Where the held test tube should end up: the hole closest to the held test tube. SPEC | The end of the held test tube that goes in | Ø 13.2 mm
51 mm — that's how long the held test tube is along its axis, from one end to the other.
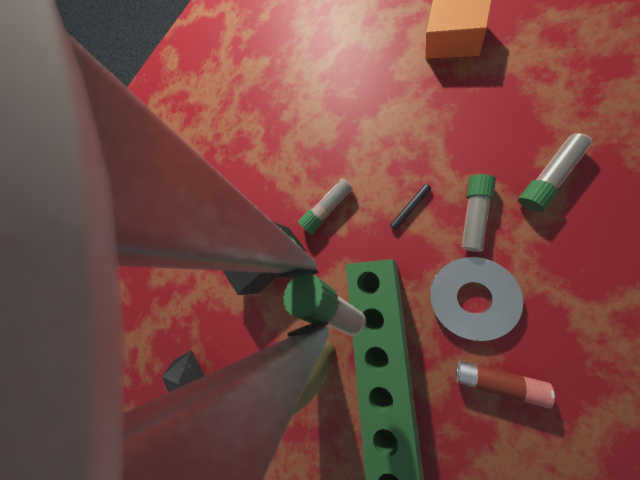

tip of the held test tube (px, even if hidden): [353, 322]
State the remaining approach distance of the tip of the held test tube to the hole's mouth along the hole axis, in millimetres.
Unclear when looking along the axis: probably 33 to 52 mm. A look from the side would settle it.
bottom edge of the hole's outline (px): [372, 331]
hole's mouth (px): [372, 320]
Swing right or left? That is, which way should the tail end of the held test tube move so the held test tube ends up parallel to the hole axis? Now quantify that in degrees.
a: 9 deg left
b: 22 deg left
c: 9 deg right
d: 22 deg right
c
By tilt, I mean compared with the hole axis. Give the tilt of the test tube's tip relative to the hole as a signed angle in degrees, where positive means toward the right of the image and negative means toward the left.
+9°
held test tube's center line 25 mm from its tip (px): [333, 311]
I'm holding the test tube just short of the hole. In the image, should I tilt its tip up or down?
Up
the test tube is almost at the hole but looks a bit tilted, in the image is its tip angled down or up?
its tip is angled down.
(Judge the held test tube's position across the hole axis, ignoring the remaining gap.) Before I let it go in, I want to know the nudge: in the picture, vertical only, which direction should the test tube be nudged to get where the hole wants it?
Down
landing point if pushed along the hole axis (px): [367, 313]
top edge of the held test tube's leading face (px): [355, 310]
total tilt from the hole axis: 21 deg
